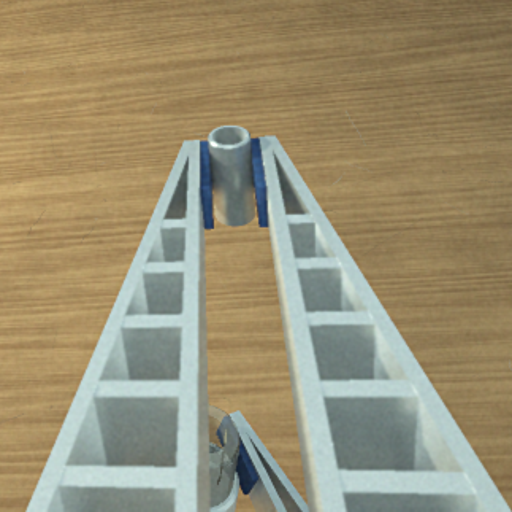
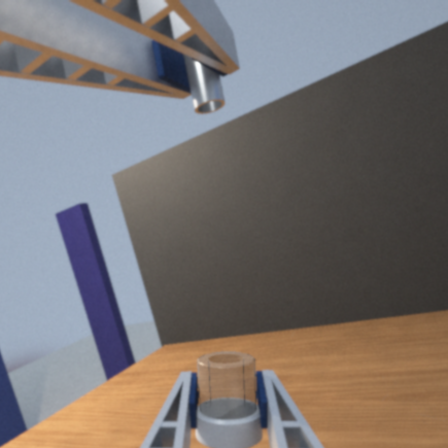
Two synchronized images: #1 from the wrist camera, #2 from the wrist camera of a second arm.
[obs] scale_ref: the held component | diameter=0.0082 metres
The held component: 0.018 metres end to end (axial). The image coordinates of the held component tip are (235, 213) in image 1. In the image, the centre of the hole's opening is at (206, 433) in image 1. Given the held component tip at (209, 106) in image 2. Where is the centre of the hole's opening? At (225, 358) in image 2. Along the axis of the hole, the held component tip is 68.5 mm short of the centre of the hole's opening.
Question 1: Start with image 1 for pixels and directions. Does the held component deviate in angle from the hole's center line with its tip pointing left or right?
right
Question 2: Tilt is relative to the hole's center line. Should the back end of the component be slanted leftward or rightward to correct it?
It should be slanted rightward.
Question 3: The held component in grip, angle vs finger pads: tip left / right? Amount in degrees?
0°
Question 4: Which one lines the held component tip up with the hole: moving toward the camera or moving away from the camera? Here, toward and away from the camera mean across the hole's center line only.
away
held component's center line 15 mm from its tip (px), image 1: (230, 149)
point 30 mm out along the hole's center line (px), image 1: (218, 343)
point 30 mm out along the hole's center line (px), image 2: (221, 254)
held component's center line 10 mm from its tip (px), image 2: (202, 68)
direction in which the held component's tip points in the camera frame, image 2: [0.20, 0.98, 0.04]
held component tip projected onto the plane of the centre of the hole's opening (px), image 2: (220, 360)
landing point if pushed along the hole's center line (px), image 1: (205, 442)
